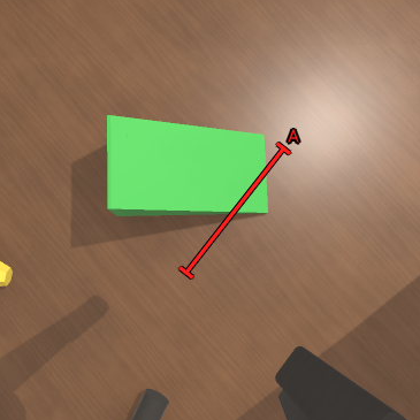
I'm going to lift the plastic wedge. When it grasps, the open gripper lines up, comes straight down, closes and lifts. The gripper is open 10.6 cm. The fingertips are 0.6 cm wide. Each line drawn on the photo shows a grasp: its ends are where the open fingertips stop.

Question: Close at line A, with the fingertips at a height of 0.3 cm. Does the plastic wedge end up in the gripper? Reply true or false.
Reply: false
